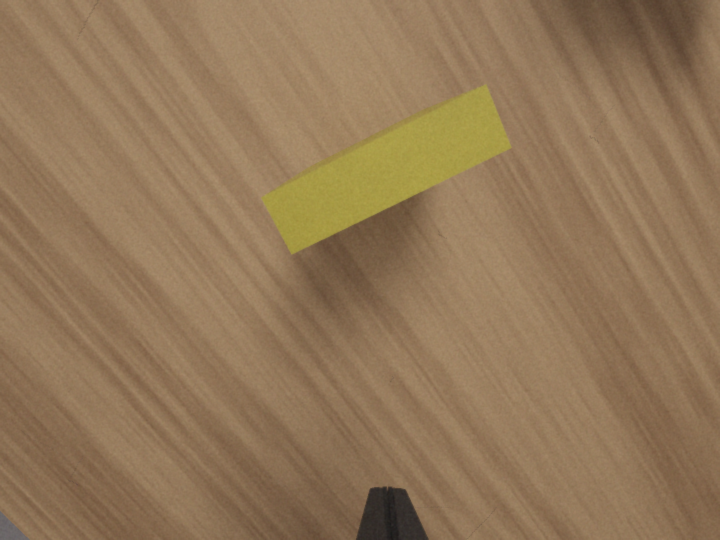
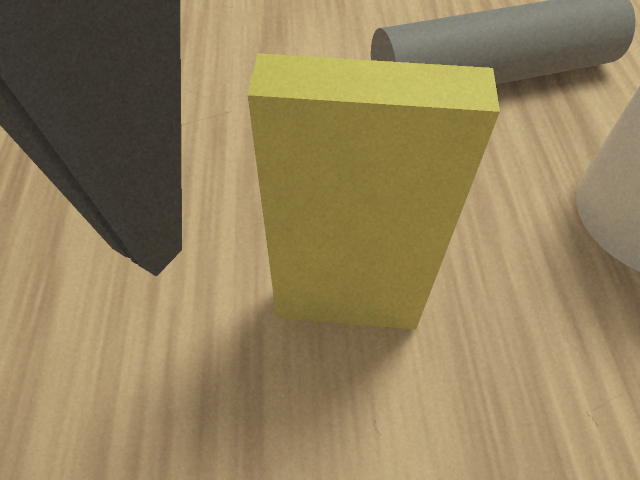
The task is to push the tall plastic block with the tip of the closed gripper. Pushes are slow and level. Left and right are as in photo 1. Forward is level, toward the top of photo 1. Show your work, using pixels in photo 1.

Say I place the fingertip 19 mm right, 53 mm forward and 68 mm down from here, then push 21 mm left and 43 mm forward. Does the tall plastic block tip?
Center of mass: [376, 160]
Path: [433, 229] to [374, 101]
The push is 76 mm up, and the edge of the base is 9 mm past the center of mass.
Tipping takes table friction over about 0.1, and most tables have more.
Answer: Yes
